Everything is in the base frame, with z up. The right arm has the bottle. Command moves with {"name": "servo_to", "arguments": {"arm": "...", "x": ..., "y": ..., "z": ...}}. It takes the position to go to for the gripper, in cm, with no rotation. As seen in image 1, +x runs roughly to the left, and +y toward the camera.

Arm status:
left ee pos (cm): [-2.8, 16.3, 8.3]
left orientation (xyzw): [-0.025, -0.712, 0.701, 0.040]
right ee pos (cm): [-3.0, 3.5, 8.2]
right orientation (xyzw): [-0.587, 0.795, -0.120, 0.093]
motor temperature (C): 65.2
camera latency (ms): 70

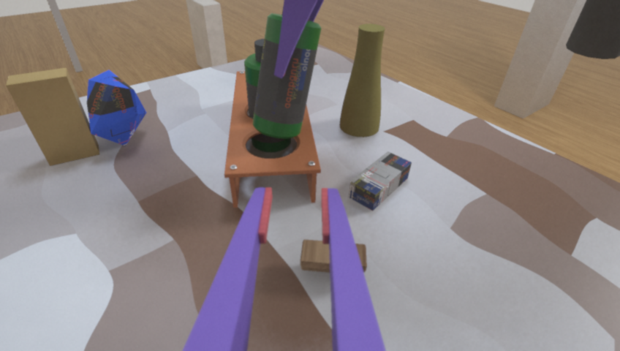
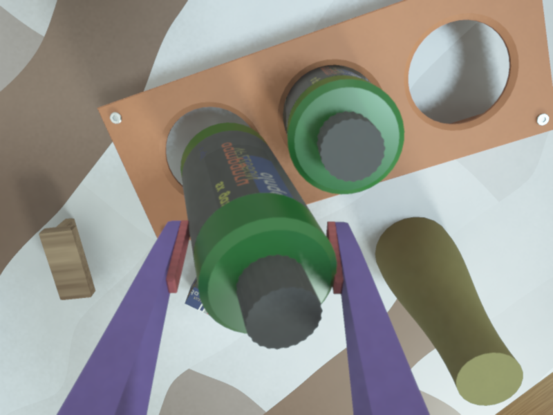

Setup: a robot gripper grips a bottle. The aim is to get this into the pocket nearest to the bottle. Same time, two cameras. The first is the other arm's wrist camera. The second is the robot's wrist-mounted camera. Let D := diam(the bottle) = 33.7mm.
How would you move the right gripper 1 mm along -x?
{"name": "servo_to", "arguments": {"arm": "right", "x": -3.1, "y": 3.5, "z": 8.2}}
